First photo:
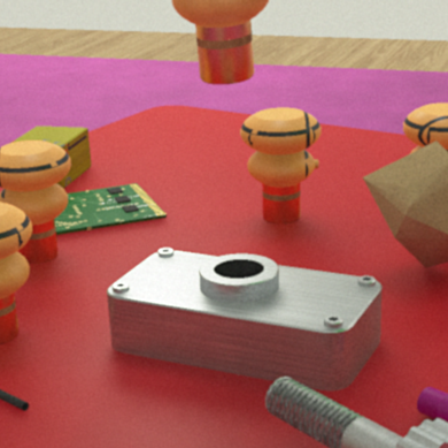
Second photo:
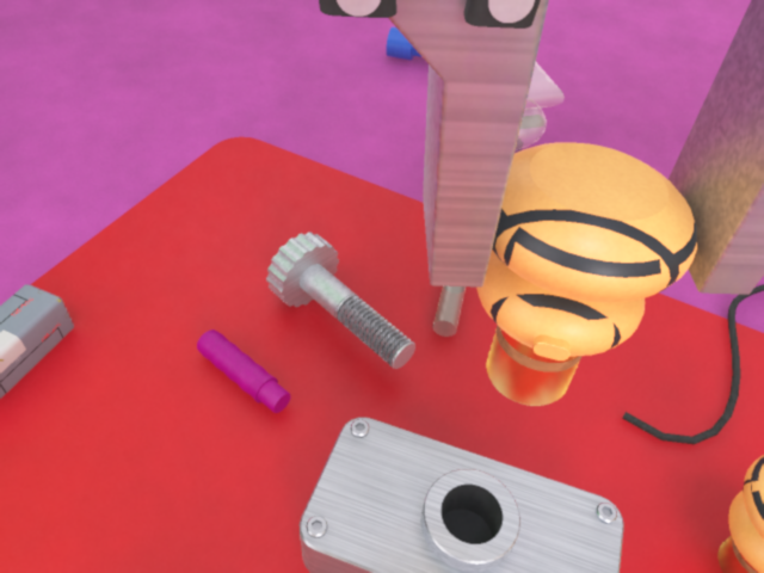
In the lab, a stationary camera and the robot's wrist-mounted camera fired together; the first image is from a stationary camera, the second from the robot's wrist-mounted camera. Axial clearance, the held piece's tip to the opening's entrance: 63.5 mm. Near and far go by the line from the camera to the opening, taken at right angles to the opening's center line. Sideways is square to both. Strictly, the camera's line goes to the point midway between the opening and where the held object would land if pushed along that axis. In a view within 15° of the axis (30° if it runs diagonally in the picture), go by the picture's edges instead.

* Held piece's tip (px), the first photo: (227, 76)
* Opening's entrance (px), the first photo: (238, 268)
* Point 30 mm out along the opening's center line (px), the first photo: (236, 181)
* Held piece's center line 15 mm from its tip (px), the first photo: (223, 27)
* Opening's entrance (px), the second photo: (471, 513)
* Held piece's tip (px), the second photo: (526, 373)
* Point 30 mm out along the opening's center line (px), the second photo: (490, 459)
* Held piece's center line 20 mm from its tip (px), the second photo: (552, 303)
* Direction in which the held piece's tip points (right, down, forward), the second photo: [-0.08, 0.73, 0.68]
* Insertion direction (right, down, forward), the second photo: [-0.05, 0.68, 0.73]
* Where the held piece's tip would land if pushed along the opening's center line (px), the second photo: (477, 509)
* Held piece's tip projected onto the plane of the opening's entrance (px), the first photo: (233, 269)
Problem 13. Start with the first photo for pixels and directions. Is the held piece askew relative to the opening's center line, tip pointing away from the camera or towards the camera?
Away
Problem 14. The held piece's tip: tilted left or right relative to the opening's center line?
Right
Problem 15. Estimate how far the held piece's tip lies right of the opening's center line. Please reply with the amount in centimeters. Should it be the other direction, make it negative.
-0.17
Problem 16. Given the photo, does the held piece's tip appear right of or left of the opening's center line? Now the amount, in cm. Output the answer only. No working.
0.17 cm left
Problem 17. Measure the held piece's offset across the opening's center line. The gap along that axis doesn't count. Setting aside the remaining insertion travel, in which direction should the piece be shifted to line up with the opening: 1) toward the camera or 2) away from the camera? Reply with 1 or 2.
2
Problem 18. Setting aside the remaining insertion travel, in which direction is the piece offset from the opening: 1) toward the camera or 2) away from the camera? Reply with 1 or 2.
1
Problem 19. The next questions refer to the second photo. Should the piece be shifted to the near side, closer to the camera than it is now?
Yes
